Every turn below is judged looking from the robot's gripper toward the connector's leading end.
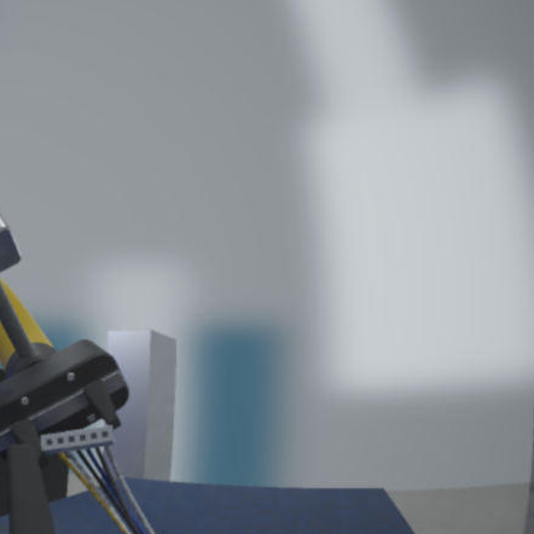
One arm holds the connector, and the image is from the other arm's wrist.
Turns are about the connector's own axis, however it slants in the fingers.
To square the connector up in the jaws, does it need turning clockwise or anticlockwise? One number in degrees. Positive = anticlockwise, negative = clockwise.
-21
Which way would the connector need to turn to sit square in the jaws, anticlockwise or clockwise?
clockwise
